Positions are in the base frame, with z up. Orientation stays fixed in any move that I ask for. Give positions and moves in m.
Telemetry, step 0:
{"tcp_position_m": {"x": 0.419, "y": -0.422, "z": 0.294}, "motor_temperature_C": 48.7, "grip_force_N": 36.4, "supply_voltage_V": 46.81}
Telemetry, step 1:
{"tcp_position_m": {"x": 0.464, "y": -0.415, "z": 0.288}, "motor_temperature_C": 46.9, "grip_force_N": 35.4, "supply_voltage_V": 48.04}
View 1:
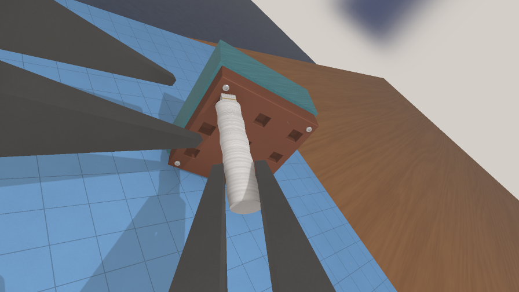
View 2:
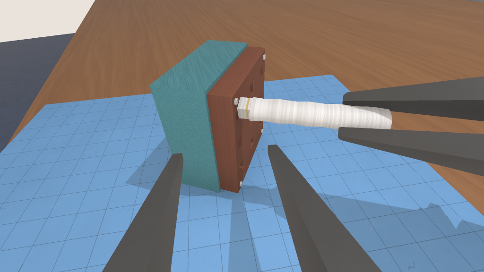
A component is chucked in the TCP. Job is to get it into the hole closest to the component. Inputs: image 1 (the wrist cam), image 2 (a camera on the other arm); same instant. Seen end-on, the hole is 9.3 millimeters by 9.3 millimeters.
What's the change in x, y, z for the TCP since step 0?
{"x": 0.045, "y": 0.007, "z": -0.006}
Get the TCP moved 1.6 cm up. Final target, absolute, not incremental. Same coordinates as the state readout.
{"x": 0.464, "y": -0.415, "z": 0.304}
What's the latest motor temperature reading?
46.9 C
